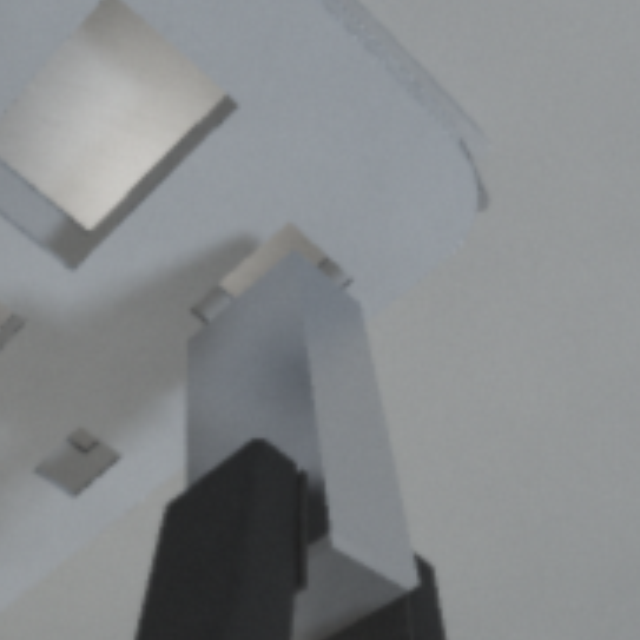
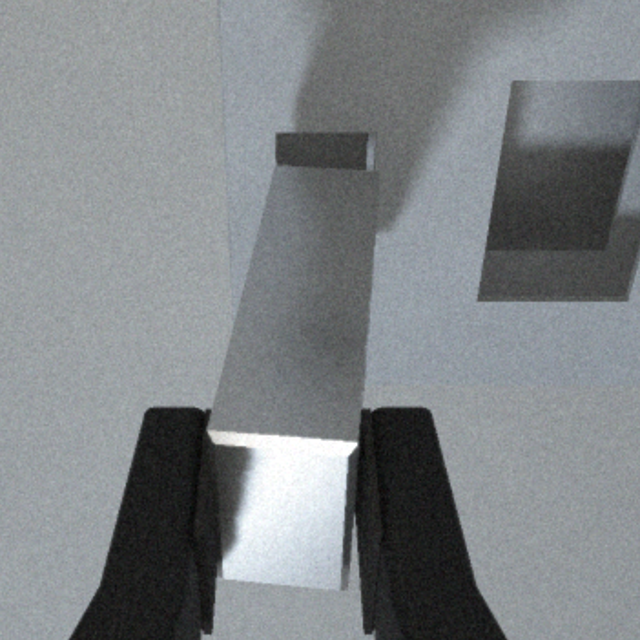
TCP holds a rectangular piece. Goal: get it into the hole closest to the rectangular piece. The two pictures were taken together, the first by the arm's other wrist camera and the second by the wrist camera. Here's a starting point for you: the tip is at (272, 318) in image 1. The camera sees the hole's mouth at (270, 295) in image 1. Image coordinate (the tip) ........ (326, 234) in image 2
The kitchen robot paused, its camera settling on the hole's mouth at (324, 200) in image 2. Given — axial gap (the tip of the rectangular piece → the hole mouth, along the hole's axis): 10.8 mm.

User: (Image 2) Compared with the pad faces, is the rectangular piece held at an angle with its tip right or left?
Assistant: right
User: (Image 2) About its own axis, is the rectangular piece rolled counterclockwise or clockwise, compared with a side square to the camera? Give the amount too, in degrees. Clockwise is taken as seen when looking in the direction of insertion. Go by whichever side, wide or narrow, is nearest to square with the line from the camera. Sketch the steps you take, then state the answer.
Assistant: Across its tip, its midline runs from (282, 231) to (369, 237)
Square to the camera, that would run from (282, 227) to (369, 240)
So it's rolled about 6° counterclockwise
So: counterclockwise, 6°
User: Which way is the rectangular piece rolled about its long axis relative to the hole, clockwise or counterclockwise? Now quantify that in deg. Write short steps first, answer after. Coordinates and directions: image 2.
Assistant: Across its tip, its midline runs from (282, 231) to (369, 237)
Matched to the hole, that would run from (282, 231) to (369, 237)
So it's rolled about 0°
So: 0°
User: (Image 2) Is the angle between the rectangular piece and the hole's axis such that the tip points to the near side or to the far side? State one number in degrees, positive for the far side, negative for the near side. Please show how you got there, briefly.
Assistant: If it were straight, the rectangular piece would be seen about 34° from end-on
It's seen about 34° from end-on
Its tail end leans 34 - 34 = 0°
So: 0
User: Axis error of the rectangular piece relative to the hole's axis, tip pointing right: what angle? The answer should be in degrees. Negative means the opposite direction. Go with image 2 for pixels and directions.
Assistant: +7
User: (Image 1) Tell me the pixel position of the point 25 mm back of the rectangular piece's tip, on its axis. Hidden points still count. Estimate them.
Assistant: (280, 398)
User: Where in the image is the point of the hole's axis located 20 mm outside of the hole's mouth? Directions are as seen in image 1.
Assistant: (268, 345)
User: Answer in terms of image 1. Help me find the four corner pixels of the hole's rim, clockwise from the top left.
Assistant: (188, 310), (289, 221), (354, 280), (253, 362)
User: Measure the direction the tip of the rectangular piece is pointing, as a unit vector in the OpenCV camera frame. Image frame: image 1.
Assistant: [-0.08, -0.68, 0.73]
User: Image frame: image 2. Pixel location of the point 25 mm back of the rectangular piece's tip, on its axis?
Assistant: (314, 309)
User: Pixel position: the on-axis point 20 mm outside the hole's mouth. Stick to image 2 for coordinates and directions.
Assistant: (327, 255)
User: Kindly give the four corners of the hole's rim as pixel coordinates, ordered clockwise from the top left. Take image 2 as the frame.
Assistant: (275, 132), (377, 132), (368, 262), (276, 262)
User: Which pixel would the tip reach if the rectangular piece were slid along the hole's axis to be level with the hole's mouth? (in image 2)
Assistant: (324, 205)
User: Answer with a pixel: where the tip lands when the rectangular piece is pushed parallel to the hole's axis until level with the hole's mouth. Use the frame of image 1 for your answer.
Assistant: (274, 292)
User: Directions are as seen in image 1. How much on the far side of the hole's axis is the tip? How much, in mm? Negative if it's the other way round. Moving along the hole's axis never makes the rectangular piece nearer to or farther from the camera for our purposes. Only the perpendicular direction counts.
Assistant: -0.9
